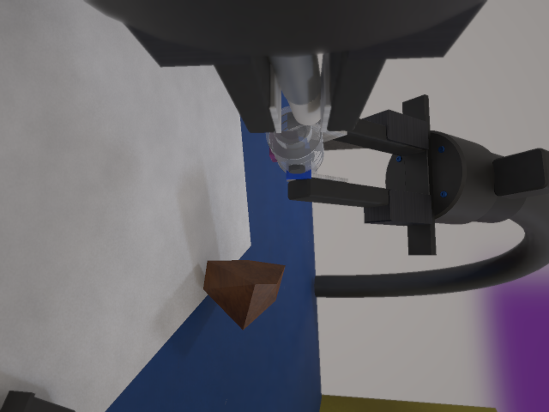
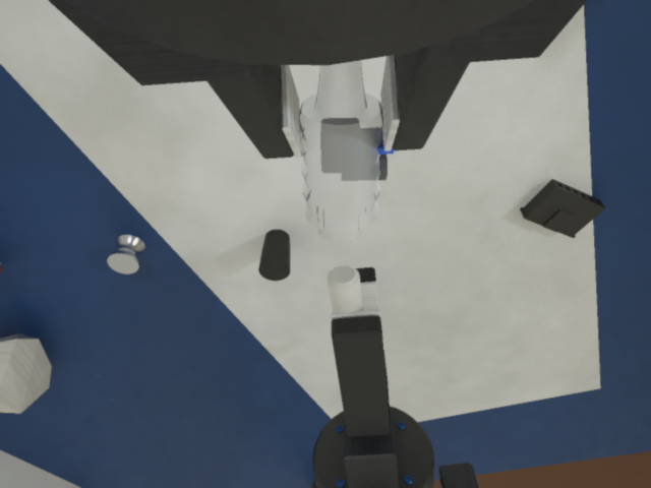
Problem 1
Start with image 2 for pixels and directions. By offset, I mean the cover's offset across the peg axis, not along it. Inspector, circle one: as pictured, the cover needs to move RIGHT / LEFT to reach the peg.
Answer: Left

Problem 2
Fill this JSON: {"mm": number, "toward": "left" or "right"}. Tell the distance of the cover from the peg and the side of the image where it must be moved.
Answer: {"mm": 1.9, "toward": "left"}

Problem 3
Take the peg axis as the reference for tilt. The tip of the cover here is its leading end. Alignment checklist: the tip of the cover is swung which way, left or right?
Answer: left

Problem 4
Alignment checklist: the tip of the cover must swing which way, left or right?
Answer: right

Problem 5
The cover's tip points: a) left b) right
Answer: a

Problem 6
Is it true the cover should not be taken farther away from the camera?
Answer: Yes

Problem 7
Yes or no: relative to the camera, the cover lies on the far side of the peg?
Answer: Yes
